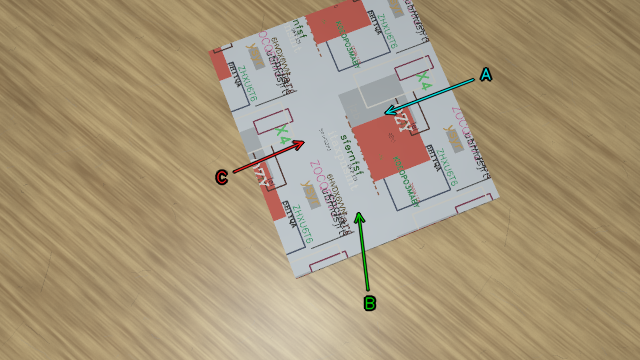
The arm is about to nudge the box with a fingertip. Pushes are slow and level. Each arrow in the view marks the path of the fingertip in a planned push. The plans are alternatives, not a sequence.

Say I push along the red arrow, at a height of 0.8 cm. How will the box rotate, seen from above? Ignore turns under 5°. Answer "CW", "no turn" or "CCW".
no turn

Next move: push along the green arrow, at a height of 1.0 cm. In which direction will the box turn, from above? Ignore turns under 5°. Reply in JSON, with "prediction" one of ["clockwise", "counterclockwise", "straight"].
{"prediction": "straight"}

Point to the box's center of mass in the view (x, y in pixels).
(350, 126)
